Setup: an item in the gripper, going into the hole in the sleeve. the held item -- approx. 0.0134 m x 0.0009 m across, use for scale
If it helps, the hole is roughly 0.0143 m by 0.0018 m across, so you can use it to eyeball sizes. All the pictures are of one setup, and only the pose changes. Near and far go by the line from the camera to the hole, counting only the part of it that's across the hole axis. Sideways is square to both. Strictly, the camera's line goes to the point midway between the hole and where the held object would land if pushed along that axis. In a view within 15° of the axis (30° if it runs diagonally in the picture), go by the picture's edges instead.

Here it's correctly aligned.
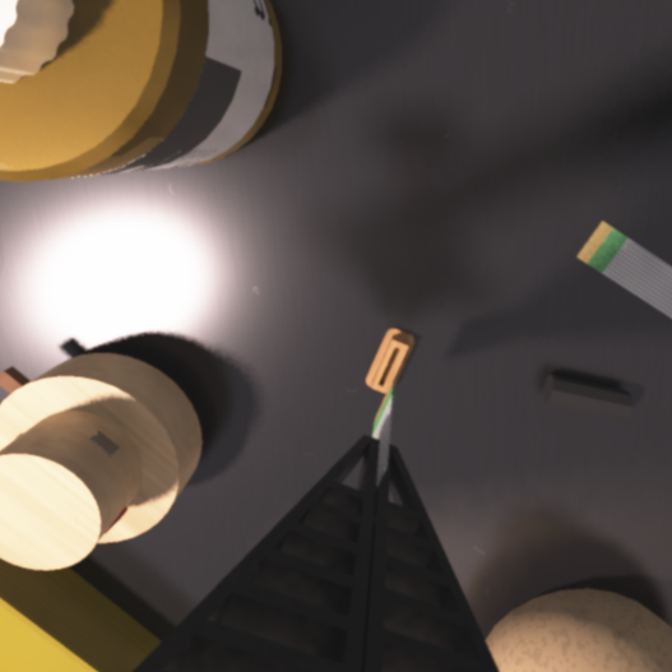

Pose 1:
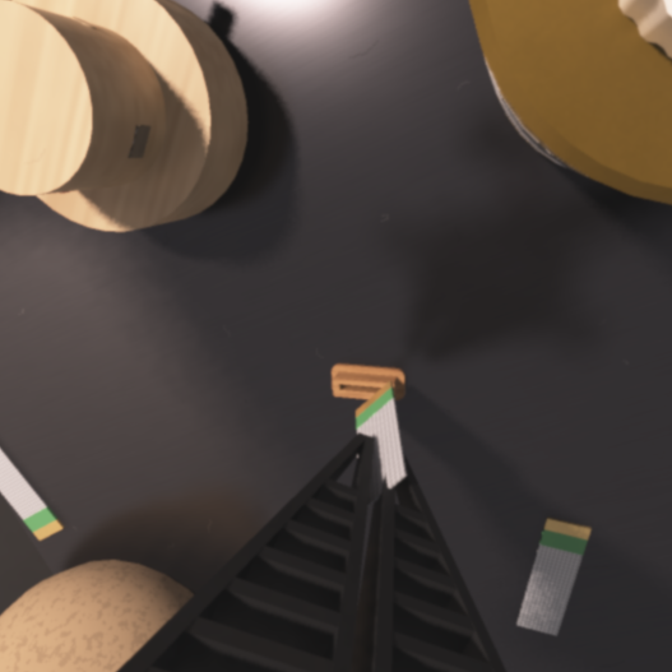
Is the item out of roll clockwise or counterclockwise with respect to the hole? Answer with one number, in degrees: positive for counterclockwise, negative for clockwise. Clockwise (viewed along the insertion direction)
+43
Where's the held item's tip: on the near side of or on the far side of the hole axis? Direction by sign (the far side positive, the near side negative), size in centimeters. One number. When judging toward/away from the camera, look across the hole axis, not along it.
-0.20
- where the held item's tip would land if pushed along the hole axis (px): (377,390)

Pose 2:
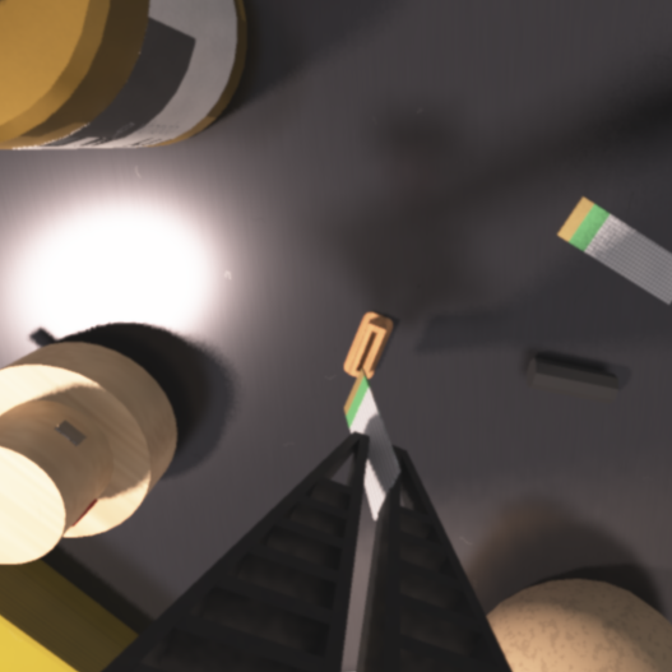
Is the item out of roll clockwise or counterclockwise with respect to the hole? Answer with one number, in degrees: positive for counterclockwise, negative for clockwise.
-1
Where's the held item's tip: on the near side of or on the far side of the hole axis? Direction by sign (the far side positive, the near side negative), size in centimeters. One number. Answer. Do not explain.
+0.30
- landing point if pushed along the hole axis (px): (361,359)

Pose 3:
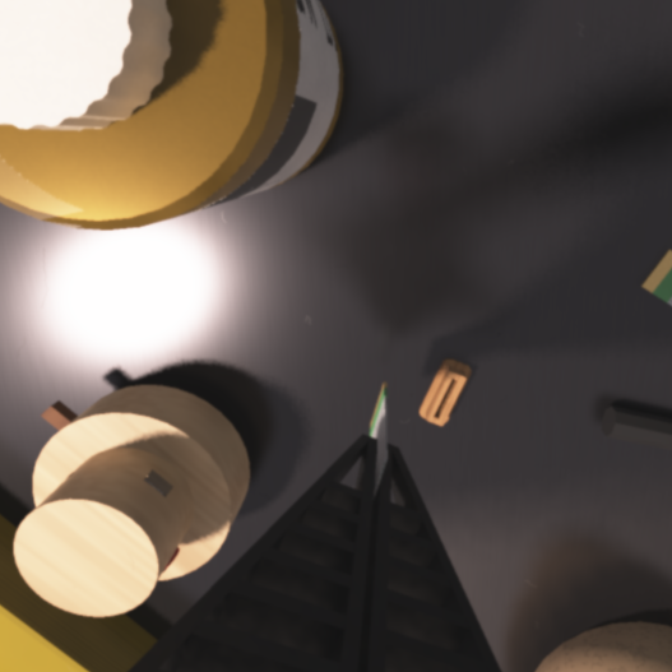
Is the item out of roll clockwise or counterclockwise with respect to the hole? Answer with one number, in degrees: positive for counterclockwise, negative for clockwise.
+6
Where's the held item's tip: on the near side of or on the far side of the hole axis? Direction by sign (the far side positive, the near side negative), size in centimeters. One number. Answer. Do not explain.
-0.60
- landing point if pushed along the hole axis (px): (382,381)

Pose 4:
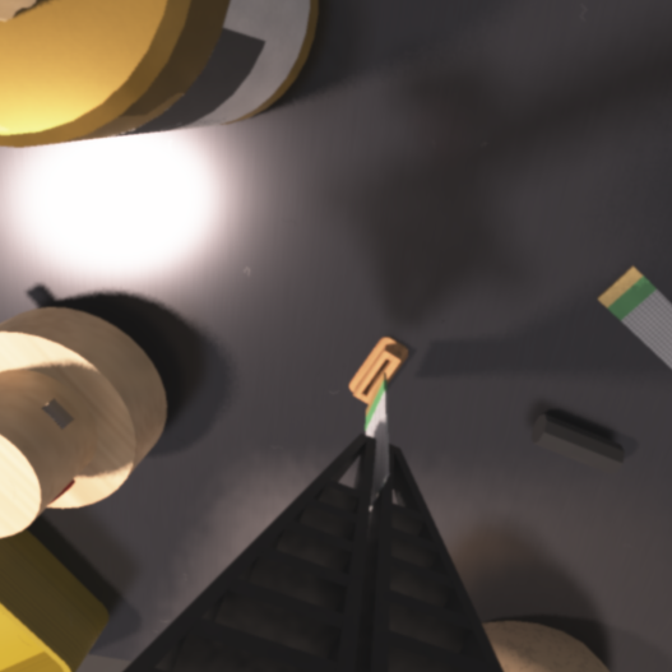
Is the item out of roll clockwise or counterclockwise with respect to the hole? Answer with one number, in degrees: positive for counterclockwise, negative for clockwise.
+10
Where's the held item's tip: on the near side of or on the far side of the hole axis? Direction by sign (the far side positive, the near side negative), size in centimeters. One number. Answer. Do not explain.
-0.20
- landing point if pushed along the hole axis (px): (380,373)

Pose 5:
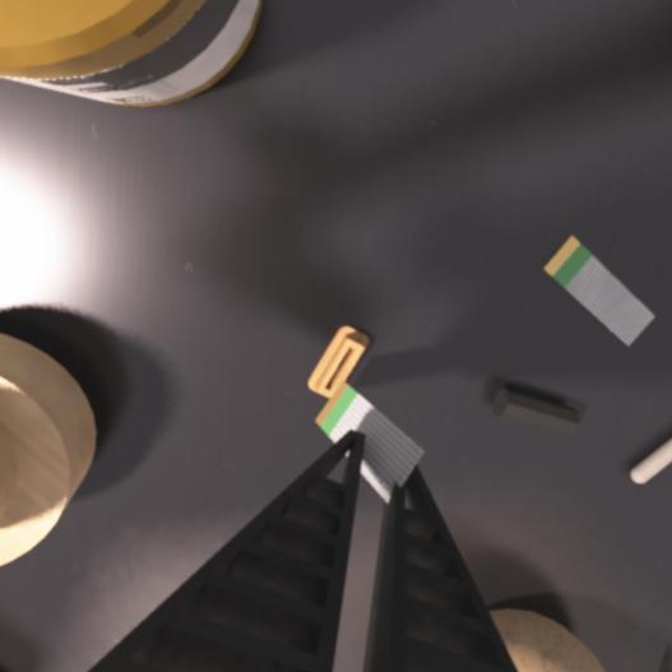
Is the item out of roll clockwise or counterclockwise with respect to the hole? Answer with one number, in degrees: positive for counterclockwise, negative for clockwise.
-8
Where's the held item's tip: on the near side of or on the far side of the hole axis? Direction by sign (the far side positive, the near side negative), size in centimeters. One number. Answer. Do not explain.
+0.54
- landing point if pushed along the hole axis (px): (328,388)

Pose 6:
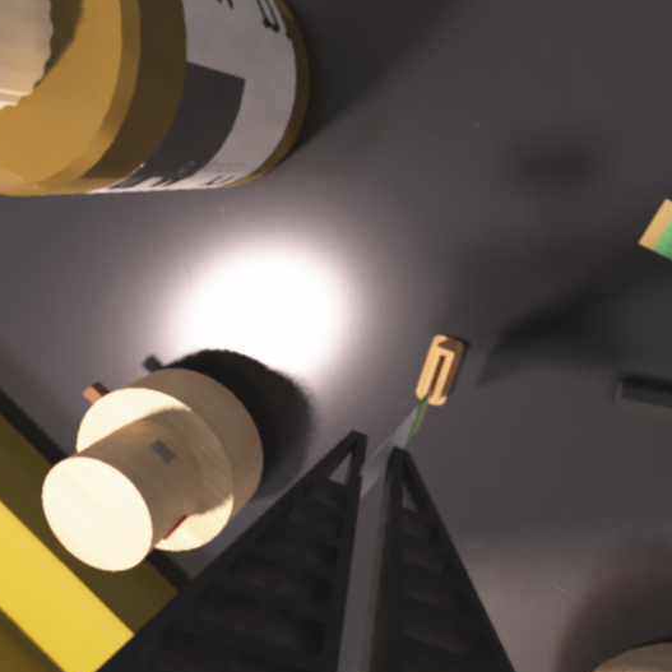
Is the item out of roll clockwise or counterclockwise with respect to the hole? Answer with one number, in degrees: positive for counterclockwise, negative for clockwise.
-2
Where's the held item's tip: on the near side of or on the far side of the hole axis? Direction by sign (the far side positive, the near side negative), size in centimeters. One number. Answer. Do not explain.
+0.41
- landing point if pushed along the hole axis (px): (434,389)

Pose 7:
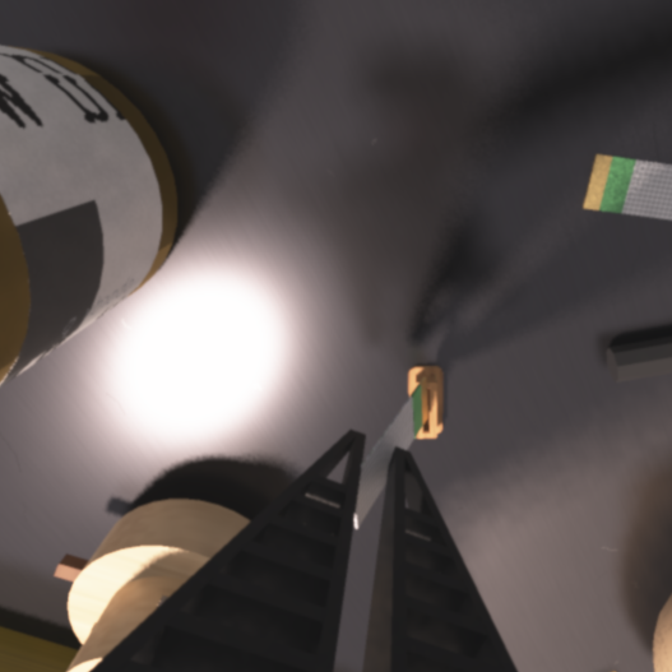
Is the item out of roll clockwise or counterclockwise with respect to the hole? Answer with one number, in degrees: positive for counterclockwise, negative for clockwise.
+1
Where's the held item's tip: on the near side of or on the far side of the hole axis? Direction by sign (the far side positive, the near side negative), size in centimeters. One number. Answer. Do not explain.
-0.47
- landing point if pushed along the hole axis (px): (425,396)
